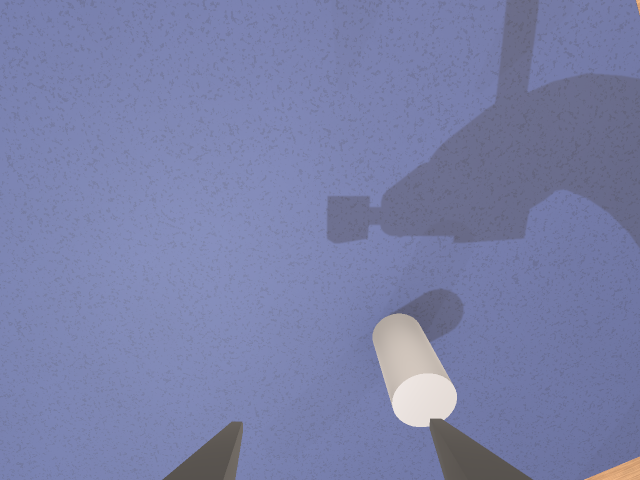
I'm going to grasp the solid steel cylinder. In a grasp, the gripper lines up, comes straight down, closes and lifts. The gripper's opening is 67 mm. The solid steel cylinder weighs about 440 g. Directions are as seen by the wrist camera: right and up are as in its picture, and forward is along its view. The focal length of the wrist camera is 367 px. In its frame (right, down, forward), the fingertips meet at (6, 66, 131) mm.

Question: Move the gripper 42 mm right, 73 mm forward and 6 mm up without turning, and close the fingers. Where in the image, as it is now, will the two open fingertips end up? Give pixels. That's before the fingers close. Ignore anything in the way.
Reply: (346, 348) and (466, 347)

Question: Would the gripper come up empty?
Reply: Yes.

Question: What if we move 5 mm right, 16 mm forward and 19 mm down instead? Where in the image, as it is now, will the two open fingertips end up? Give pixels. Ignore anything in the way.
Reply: (262, 452) and (429, 449)
